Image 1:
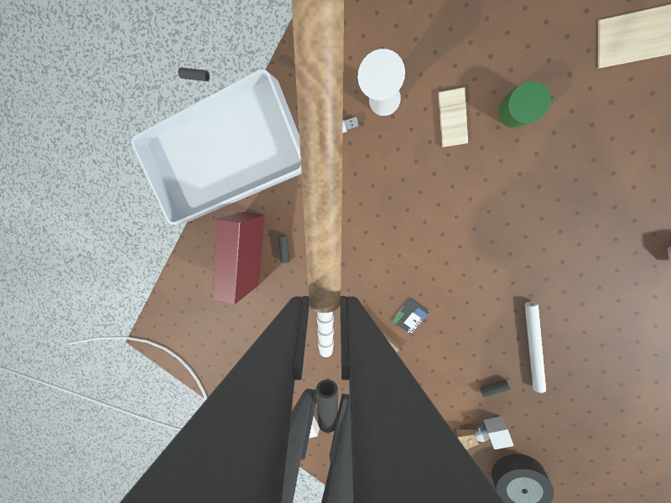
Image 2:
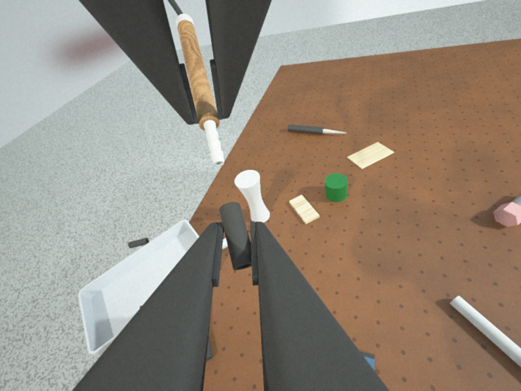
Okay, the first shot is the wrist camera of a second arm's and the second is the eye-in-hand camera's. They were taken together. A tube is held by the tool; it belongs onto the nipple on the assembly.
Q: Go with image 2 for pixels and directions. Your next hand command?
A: It's lined up and straight, so push it straight on.
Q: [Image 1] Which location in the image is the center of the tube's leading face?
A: (326, 388)
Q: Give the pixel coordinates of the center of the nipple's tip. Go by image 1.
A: (326, 352)
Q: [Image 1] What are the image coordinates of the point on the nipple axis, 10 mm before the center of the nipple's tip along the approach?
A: (326, 367)
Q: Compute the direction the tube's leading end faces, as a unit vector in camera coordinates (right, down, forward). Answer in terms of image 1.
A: [-0.01, -0.84, -0.55]
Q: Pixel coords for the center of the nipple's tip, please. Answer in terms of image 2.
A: (219, 163)
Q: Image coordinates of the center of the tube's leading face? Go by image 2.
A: (229, 206)
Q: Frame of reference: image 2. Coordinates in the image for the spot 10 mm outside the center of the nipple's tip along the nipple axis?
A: (223, 180)
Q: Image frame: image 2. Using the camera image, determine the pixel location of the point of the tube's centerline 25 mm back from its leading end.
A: (243, 259)
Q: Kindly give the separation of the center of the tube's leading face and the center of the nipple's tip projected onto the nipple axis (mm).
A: 24.4 mm
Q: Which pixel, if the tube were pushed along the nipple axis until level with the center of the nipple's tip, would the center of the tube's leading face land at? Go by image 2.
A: (219, 163)
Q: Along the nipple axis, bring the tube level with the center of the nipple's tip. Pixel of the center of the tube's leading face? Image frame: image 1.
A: (326, 352)
